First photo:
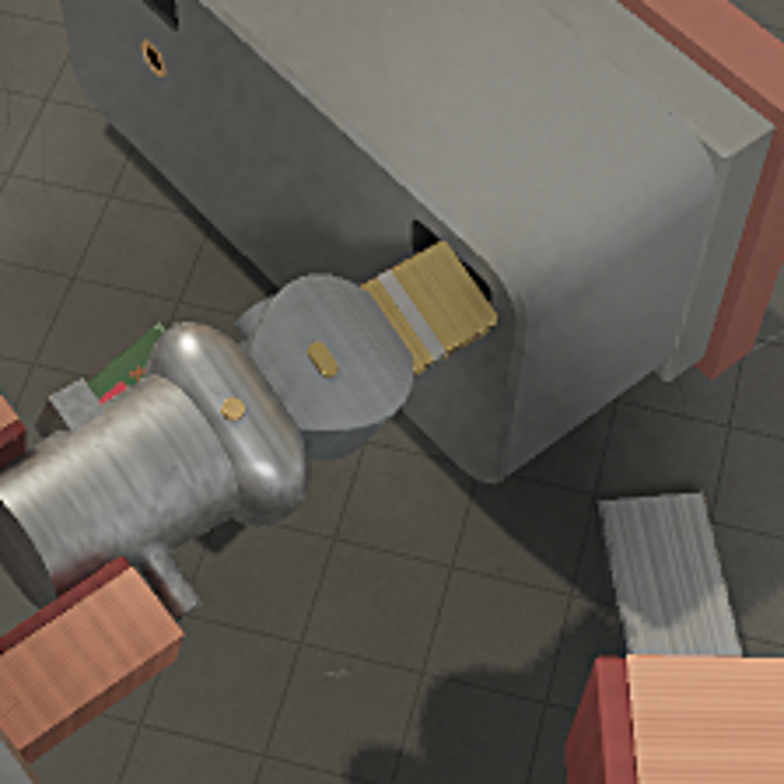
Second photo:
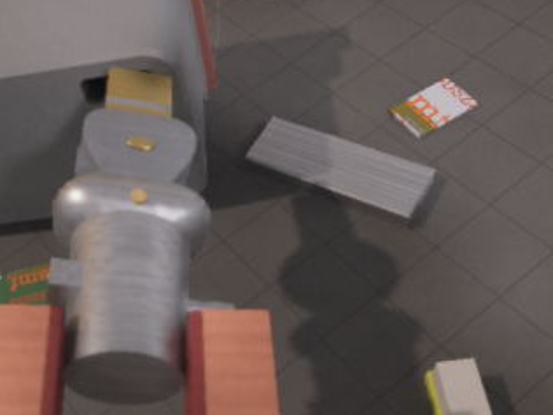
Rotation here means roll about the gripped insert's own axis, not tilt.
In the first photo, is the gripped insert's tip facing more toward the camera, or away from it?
Away
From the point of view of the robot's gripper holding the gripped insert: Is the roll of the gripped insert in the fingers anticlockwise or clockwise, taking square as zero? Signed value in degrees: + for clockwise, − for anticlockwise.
+7
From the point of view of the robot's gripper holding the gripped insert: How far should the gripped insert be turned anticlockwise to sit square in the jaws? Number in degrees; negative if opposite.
+7
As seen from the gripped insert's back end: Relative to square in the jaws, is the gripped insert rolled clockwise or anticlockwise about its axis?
Clockwise
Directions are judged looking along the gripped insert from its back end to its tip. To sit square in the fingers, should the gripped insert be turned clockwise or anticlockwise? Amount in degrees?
Anticlockwise, 7°
